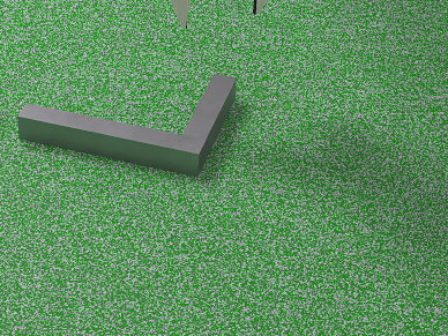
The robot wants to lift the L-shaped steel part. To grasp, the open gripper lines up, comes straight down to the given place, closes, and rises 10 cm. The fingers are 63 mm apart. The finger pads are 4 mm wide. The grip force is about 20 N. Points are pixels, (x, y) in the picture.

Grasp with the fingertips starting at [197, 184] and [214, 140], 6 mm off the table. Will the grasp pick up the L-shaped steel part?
No
